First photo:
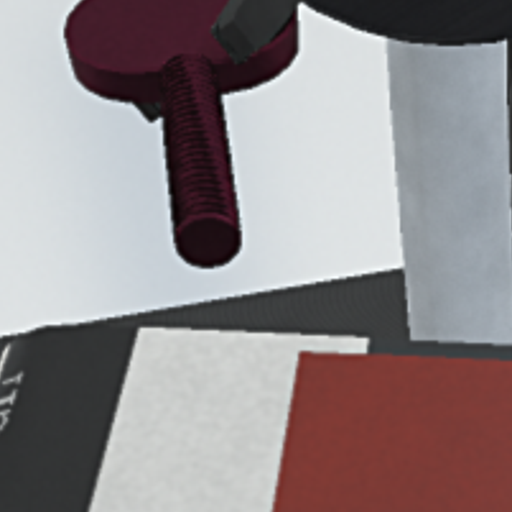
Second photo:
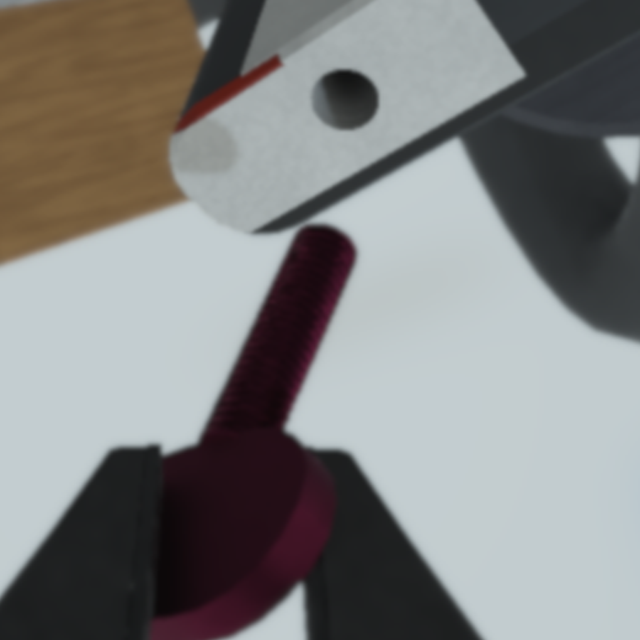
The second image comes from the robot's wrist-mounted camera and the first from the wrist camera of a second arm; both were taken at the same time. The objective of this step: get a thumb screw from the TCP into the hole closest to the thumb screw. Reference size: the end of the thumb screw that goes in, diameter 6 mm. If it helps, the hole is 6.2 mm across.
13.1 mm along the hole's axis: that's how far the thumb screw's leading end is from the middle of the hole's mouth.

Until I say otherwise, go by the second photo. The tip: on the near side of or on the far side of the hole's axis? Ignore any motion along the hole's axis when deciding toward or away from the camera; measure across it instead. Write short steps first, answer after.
The second photo: tip at [326, 246], hole at [345, 100]
The first photo: tip at [208, 243], hole at [240, 404]
Let g be the gap along the axis, d the offset away from the second photo's camera, and s the offset to the right in the second photo
s ≈ 0.9 mm
In the second photo it looks 12.3 mm out along the axis: 0.49 g + 0.87 d - 0.01 s = 12.3
In the first photo it looks 12.6 mm out along the axis: 0.76 g + 0.34 d + 0.56 s = 12.6
Solving: g = 12.8 mm, d = 6.9 mm
Final answer: far side

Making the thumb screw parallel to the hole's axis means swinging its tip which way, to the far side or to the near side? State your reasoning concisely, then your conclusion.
Tip at [326, 246]
30 mm back along its center line: [199, 529]
If it were straight, that would be at [276, 504]
The difference has a component of 50.2 px to the far side
At about 9.42 px/mm, that's 50.2 / 9.42 = 5.3 mm
Its back end leans asin(5.3 / 30) = 10° that way, so its tip points to the near side
Final answer: far side

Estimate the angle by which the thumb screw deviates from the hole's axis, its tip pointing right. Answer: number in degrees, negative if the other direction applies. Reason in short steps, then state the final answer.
Tip at [326, 246]
30 mm back along its center line: [199, 529]
If it were straight, that would be at [276, 504]
The difference has a component of 72.2 px left
At about 14.38 px/mm, that's 72.2 / 14.38 = 5.0 mm
Its back end leans asin(5.0 / 30) = 10° that way, so its tip points right
Final answer: 10
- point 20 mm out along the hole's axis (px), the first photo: [273, 240]
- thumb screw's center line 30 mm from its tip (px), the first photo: [183, 38]
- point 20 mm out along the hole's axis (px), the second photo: [318, 227]
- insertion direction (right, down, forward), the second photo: [0.18, -0.66, 0.73]
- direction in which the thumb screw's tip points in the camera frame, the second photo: [0.35, -0.74, 0.57]
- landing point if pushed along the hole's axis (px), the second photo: [341, 165]
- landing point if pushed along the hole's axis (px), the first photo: [181, 355]

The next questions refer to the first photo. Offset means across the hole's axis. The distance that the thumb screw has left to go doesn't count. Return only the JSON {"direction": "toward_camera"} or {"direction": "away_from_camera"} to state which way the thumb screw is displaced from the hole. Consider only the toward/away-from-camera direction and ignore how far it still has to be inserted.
{"direction": "toward_camera"}

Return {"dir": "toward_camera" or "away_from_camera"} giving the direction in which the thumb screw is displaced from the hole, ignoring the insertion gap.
{"dir": "toward_camera"}
